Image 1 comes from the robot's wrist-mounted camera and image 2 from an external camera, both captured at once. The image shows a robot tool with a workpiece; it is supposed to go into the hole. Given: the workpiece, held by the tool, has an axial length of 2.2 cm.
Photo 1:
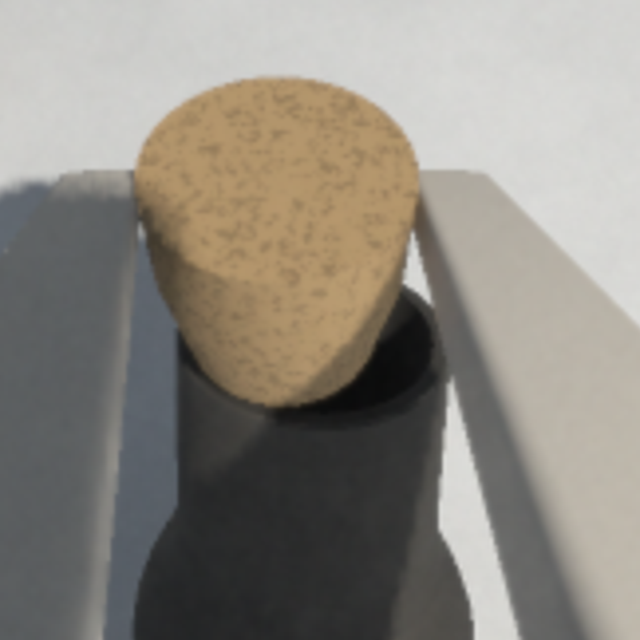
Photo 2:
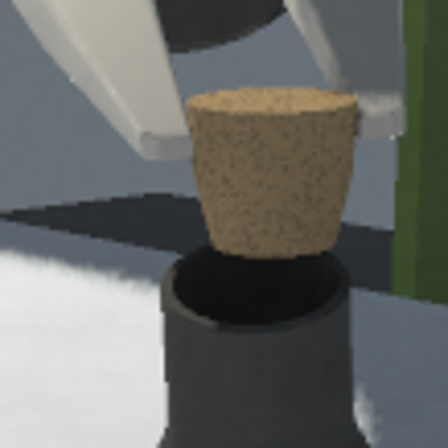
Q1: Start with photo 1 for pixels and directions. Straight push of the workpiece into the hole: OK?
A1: Not yet. Swing the workpiece's rear end 2 degrees to the right and 16 degrees further from the camera, pivoting on its leading end. Shift the workpiece 3.3 mm to the right and 4.4 mm further from the camera. Then push it straight in.

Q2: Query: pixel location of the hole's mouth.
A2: [312, 332]

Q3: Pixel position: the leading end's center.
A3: [281, 324]

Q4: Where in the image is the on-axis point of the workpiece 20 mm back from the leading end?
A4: [276, 187]

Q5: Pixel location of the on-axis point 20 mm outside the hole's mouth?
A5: [318, 167]

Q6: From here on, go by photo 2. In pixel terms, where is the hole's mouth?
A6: [255, 281]

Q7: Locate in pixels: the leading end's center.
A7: [274, 243]

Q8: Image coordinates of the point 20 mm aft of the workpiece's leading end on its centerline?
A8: [272, 114]

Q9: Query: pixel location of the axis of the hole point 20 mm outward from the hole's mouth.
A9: [251, 164]

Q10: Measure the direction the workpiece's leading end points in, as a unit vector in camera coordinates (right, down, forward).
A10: [0.01, 0.99, 0.14]

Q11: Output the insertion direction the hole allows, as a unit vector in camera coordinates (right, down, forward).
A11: [0.01, 0.91, 0.41]

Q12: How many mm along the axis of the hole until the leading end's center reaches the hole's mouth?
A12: 4.0 mm

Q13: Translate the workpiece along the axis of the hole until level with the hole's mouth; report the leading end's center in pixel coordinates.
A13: [274, 265]

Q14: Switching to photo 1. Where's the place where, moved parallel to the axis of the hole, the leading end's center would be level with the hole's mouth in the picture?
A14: [280, 357]
